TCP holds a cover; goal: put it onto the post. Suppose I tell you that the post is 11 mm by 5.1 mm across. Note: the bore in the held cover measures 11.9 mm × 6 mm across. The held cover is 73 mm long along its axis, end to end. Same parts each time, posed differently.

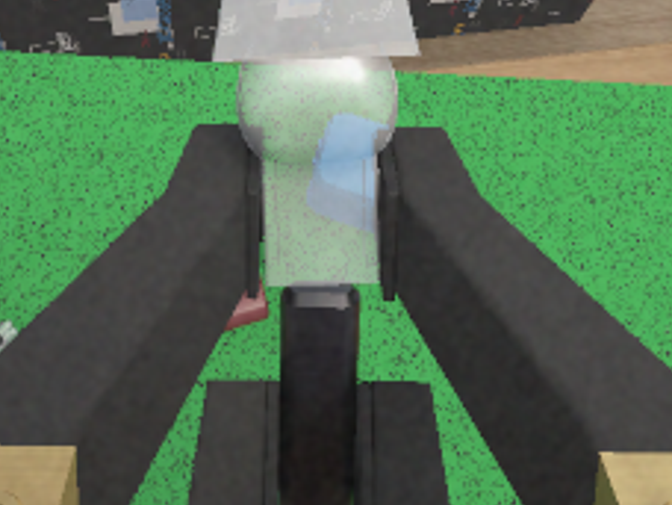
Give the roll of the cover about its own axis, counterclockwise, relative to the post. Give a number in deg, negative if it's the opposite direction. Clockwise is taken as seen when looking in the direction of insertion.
0.0
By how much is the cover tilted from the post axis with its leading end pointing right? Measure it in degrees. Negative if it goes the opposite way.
3.2
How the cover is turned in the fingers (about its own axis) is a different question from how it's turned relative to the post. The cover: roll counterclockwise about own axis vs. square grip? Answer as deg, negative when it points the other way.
-0.2
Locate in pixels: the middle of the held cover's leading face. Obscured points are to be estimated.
(322, 269)
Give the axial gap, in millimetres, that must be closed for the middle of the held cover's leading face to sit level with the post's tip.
3.9 mm

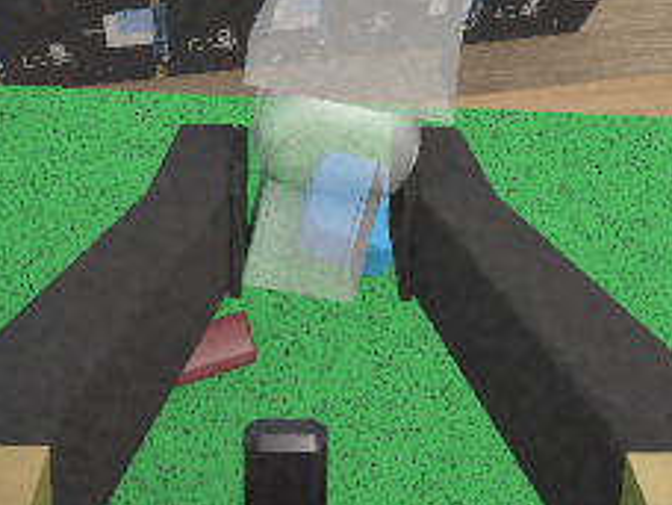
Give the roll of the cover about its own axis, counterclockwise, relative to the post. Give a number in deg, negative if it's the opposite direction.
0.0
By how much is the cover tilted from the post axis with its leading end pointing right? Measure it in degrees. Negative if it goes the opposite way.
-11.3
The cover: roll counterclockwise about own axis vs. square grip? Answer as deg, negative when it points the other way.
-0.4
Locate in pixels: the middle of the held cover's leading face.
(296, 270)
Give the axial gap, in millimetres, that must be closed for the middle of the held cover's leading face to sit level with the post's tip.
13.7 mm

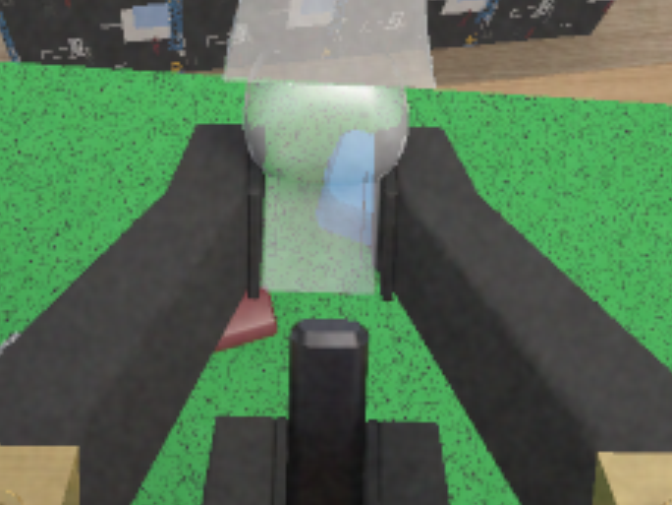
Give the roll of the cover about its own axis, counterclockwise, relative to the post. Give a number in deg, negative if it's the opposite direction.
1.1
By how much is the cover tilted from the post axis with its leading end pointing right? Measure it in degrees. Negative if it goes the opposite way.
-0.9
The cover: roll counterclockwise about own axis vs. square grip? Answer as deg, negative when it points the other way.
0.2
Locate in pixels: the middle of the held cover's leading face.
(317, 271)
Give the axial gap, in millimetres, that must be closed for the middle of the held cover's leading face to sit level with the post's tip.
8.3 mm

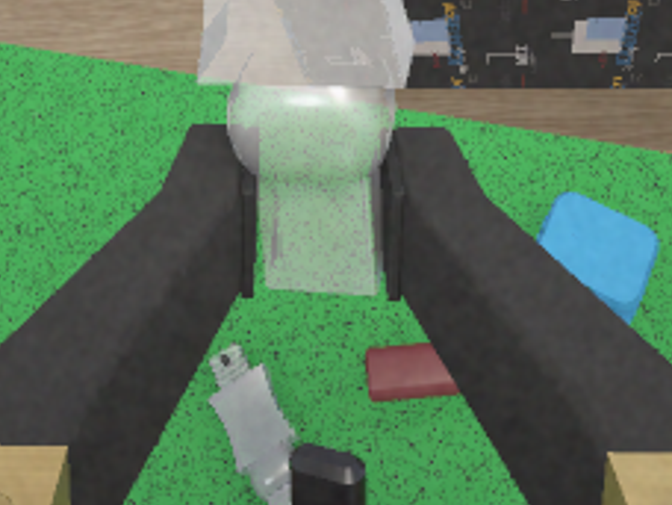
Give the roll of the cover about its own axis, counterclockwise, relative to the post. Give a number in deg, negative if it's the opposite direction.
7.1
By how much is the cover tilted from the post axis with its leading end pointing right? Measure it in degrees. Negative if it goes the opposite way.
2.9
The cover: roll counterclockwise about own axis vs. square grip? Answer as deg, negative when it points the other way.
-12.5
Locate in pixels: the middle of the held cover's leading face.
(326, 271)
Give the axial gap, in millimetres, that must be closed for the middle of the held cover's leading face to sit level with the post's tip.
27.3 mm
